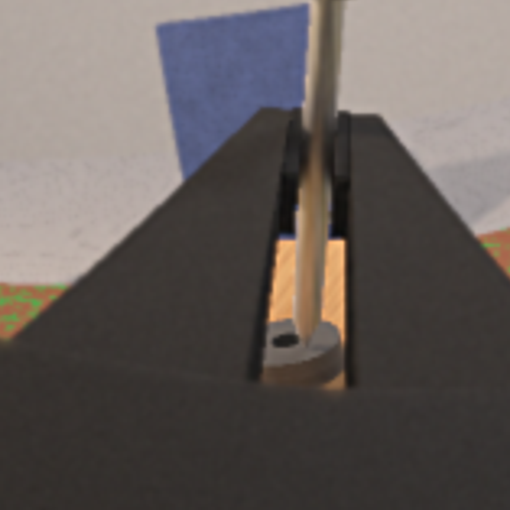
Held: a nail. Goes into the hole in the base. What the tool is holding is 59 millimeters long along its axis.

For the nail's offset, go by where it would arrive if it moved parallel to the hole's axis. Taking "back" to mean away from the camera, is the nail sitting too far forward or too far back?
too far forward
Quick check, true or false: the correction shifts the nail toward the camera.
False
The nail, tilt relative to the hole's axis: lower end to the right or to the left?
Left
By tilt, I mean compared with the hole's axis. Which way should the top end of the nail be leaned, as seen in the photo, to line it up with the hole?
Left
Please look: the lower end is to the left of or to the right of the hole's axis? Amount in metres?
0.0024 m right
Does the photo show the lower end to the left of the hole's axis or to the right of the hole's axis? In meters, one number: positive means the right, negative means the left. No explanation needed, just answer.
0.0024
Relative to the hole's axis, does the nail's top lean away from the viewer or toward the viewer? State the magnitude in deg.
16° toward
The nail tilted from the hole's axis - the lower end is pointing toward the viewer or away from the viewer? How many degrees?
16° away
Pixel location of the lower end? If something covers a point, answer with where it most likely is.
(304, 346)
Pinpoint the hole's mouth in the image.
(286, 340)
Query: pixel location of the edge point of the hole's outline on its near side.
(288, 347)
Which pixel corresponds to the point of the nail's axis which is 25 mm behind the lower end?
(313, 216)
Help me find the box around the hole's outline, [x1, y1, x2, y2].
[270, 333, 303, 347]
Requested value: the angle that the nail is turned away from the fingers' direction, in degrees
90
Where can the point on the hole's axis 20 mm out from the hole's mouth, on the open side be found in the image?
(262, 226)
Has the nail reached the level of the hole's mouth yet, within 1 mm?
Yes
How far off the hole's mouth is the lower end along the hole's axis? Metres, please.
0.0003 m
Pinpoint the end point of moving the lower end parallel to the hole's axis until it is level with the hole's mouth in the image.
(305, 348)
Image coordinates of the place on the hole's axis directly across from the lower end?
(286, 338)
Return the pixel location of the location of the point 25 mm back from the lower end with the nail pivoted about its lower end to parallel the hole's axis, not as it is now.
(273, 198)
